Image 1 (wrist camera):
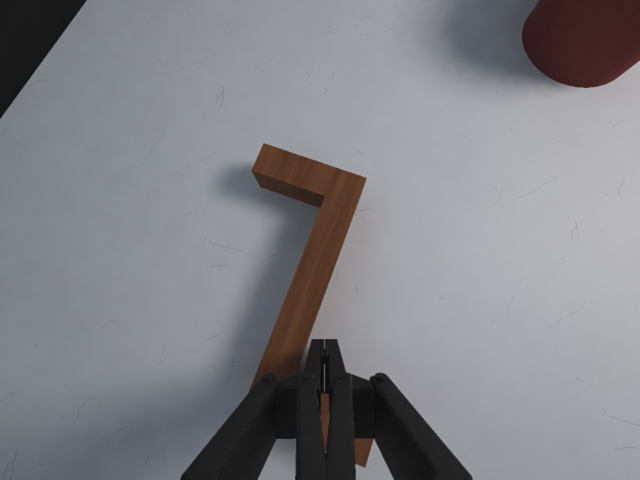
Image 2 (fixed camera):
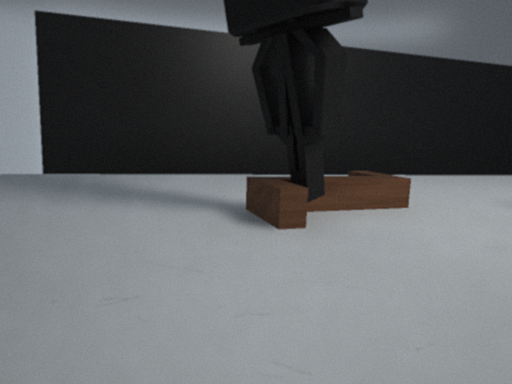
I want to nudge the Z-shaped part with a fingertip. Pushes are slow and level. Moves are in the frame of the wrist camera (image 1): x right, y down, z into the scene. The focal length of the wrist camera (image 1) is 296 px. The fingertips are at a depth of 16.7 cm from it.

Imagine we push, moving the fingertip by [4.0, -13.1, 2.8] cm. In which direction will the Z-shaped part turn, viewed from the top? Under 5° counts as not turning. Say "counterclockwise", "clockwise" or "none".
none
